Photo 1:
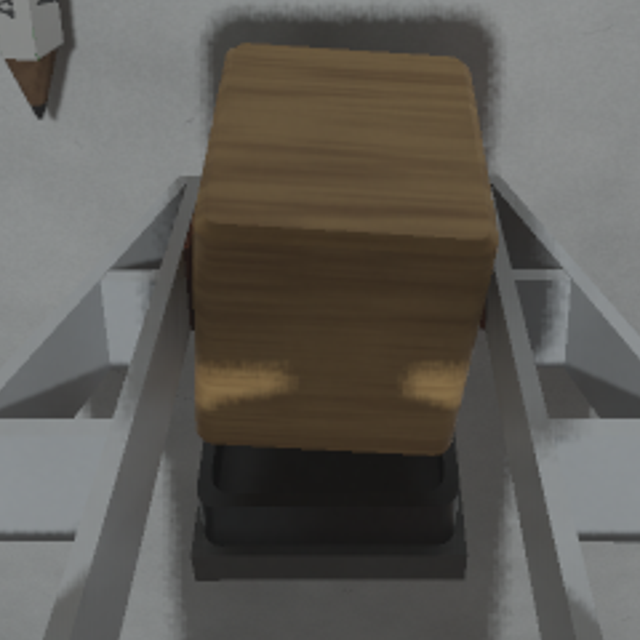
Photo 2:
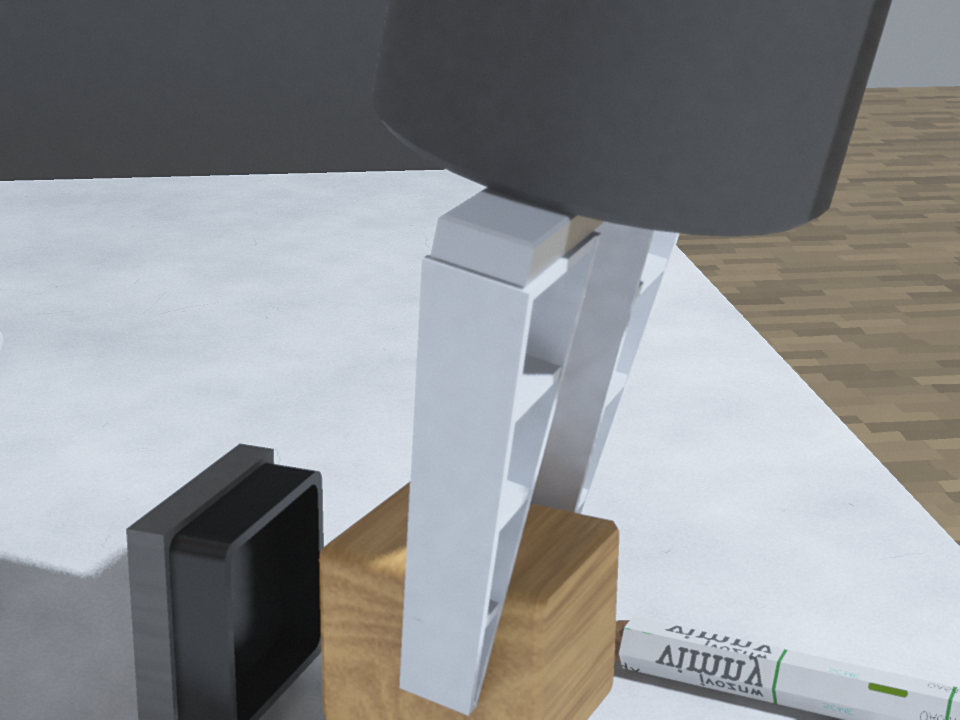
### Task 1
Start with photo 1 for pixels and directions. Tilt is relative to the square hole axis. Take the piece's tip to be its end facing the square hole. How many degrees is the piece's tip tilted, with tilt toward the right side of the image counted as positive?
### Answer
-5.3°
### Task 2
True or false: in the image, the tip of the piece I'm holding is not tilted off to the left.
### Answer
False
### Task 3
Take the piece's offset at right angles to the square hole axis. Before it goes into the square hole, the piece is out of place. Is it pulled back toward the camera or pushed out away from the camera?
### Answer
Pulled back
